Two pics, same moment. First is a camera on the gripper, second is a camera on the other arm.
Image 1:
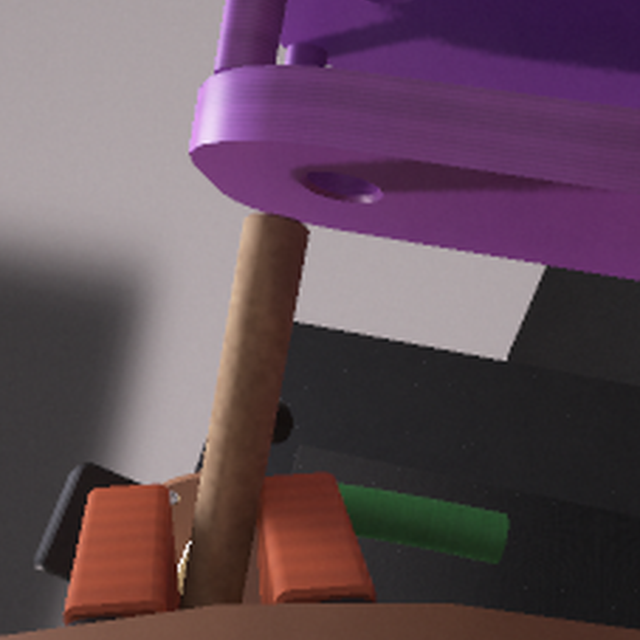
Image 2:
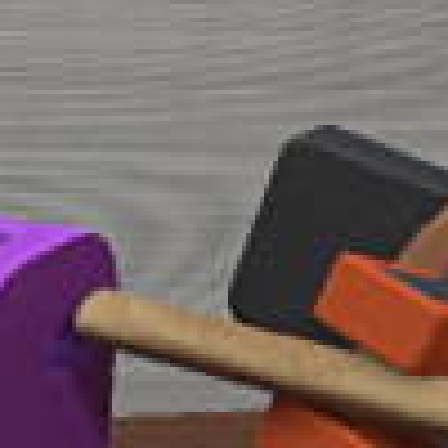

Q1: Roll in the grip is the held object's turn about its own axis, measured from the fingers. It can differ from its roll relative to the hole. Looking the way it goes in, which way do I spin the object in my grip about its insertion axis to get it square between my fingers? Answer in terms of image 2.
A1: Clockwise

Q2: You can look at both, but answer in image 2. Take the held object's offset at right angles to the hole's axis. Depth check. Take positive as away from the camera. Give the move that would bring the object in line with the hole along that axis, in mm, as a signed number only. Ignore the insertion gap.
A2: +3.3

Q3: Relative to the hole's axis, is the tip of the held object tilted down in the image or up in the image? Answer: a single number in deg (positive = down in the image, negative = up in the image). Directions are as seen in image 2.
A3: -1

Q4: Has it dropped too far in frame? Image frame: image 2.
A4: No

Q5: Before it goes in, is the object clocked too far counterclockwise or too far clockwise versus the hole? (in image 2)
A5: clockwise

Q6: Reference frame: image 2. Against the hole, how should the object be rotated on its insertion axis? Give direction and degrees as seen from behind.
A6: Anticlockwise 6°
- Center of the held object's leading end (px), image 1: [277, 222]
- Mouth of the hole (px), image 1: [341, 188]
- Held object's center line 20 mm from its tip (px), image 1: [242, 420]
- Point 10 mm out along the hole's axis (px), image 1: [319, 294]
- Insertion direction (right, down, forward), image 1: [0.18, -0.97, -0.18]
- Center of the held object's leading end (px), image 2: [93, 315]
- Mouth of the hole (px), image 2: [67, 347]
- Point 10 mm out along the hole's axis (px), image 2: [137, 365]
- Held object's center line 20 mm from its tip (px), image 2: [239, 353]
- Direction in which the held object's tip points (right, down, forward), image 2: [-0.89, -0.29, 0.34]
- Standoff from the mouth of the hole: 3.9 mm
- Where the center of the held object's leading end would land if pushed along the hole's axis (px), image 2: [66, 308]
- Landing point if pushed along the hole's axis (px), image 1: [285, 182]

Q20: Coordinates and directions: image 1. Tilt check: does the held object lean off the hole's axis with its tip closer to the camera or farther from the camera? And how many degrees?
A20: 0°
